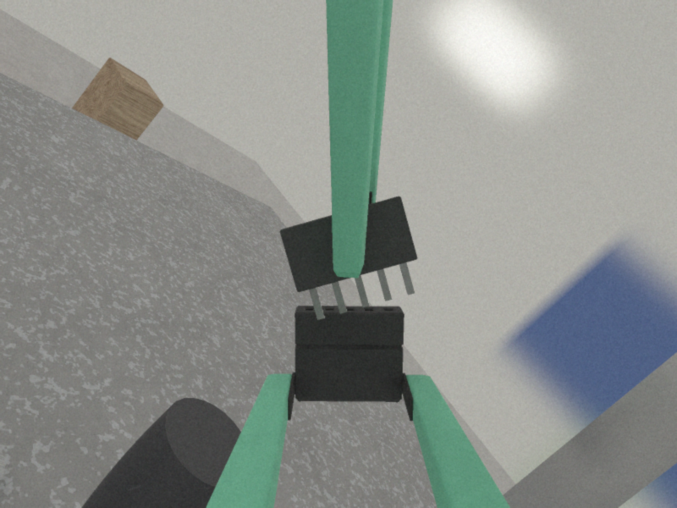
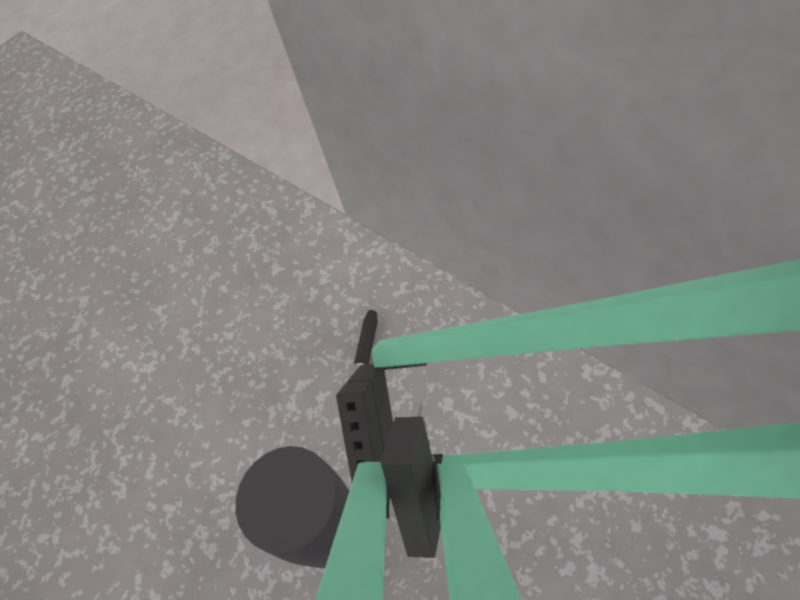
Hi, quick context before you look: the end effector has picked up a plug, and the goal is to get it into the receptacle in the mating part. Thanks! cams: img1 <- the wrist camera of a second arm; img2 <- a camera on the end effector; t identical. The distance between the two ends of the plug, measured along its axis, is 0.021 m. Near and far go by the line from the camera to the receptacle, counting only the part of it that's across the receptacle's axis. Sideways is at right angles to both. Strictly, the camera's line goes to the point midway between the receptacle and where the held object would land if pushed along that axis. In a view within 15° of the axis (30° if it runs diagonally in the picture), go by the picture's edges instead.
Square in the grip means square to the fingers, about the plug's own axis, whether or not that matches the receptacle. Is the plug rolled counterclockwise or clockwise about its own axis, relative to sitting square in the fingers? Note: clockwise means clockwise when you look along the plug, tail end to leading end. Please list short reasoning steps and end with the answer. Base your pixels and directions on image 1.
Across its leading end, its midline runs from (317, 319) to (414, 292)
Square in the fingers, that would run from (319, 316) to (414, 295)
So it's rolled about 14° counterclockwise
Answer: Counterclockwise
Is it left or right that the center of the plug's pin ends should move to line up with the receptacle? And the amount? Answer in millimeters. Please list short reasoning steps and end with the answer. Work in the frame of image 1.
Leading end at (365, 306), receptacle at (349, 309)
Gap along the axis ≈ 5.9 mm
Pushed straight in, it lands at (365, 332)
Its miss has a component of 16.5 px right
Scale that way ≈ 4.21 px/mm
Offset = 16.5 / 4.21 = 3.9 mm
Answer: 3.9 mm left
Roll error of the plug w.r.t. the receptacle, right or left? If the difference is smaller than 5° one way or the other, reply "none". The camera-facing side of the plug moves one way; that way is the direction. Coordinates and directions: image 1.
none
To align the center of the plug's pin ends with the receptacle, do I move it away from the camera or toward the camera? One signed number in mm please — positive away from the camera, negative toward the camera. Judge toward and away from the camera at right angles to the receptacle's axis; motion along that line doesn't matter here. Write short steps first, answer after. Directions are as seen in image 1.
Image 1: leading end at (365, 306), receptacle at (349, 309)
Image 2: leading end at (426, 440), receptacle at (358, 445)
Let g be the gap along the axis, d the offset away from image 1's camera, and s the offset to the right in image 1
s ≈ 3.9 mm
In image 1 it looks 0.7 mm out along the axis: 0.96 g + 0.27 d = 0.7
In image 2 it looks 12.9 mm across the axis (right is positive): -0.82 d - 0.57 s = 12.9
Solving: g = 5.9 mm, d = -18.4 mm
Answer: +18.4
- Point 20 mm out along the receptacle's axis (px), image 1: (350, 231)
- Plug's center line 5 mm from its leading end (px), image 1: (359, 284)
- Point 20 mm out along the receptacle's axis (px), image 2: (333, 487)
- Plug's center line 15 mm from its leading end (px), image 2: (414, 490)
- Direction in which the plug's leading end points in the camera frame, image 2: [0.22, -0.47, 0.85]
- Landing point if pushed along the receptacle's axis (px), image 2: (430, 430)
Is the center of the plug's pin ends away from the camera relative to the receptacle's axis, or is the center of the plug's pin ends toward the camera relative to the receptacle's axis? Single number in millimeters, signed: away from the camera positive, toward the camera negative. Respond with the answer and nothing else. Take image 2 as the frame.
-12.5
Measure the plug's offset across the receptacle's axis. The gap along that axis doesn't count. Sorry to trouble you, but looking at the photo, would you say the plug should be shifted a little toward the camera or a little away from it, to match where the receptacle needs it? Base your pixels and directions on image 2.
away
